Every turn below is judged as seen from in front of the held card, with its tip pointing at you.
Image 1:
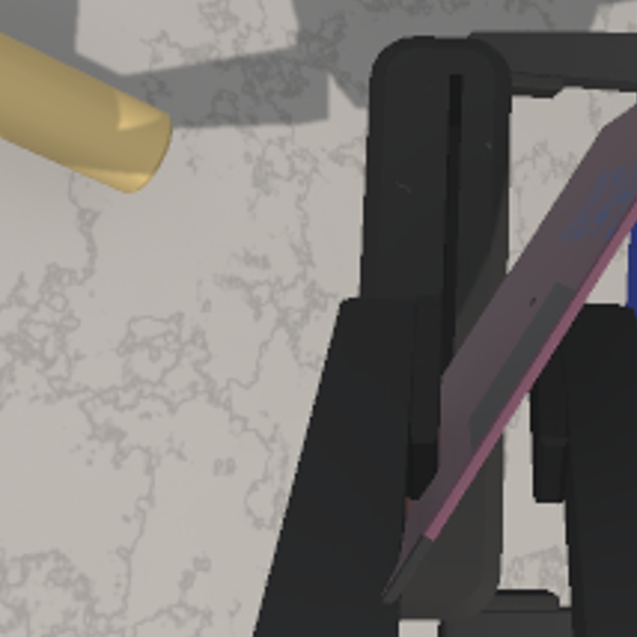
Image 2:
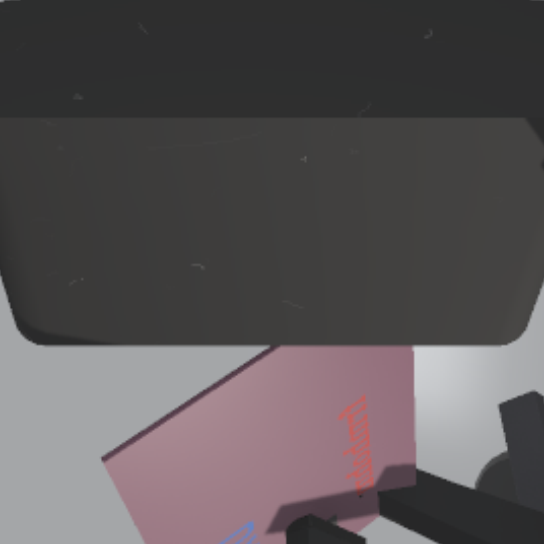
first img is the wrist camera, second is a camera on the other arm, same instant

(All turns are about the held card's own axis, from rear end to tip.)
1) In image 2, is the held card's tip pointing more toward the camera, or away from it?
toward
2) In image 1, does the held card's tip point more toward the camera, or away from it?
away
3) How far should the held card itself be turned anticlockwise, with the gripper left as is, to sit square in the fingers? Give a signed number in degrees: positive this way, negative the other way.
-32
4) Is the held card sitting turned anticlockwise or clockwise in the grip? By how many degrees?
anticlockwise, 32°
